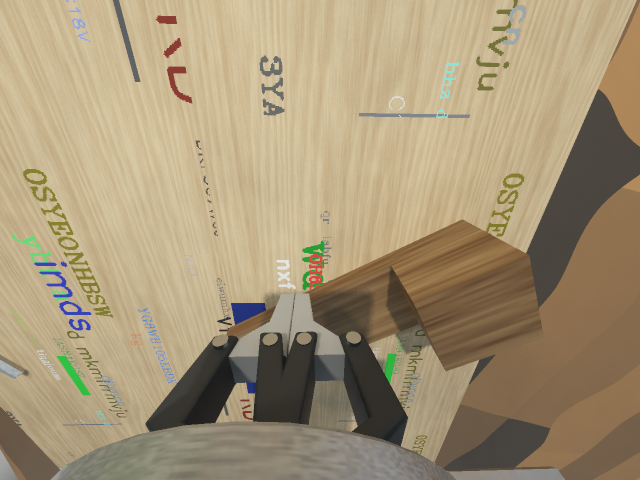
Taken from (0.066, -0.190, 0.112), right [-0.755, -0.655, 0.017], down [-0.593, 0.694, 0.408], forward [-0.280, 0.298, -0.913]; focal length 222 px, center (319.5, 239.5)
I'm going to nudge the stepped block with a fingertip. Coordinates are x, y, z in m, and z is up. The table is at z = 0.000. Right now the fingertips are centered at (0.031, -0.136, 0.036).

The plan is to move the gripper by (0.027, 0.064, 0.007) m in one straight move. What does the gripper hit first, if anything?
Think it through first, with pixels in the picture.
Path of the gripper's tip: (295, 304) to (158, 372)
Height above the table: 0.036 m to 0.043 m
Nothing is in the way.
Answer: Nothing

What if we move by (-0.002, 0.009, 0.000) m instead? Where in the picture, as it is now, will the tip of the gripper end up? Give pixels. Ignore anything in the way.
(287, 319)

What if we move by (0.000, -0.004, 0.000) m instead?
(301, 298)

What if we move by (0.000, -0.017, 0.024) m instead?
(323, 324)

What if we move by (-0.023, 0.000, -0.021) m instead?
(332, 300)
